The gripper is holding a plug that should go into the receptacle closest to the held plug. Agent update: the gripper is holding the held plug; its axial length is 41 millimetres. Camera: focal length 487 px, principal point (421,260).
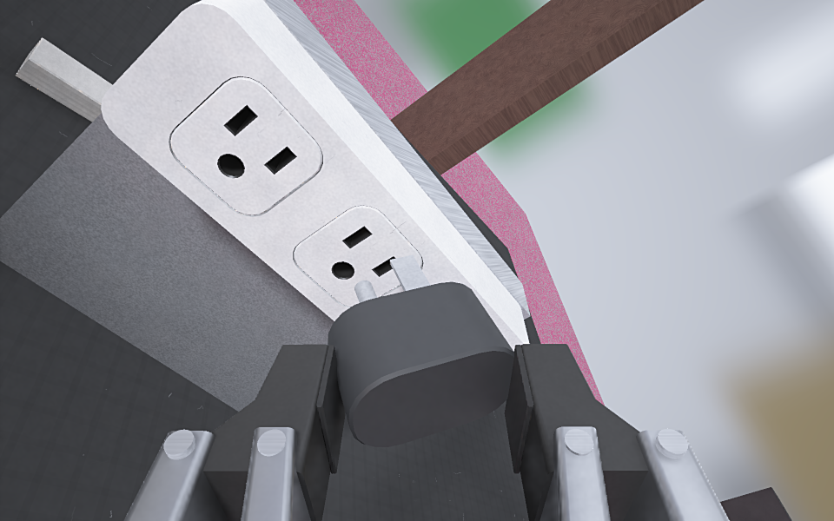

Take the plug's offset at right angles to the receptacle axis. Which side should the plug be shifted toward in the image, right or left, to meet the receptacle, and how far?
Left, 7.8 mm

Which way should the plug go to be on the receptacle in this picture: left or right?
left

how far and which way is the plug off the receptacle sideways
7.8 mm right

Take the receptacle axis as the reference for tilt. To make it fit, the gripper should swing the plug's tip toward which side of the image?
Right

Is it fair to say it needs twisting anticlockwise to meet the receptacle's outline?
Yes

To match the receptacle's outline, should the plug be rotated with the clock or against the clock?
against

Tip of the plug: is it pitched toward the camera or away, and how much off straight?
Away, 4°

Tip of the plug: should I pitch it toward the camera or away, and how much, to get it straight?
Toward, 4°

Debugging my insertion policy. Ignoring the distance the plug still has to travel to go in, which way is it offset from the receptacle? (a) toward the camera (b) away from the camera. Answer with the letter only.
a

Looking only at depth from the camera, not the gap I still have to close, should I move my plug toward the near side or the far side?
Toward the far side.
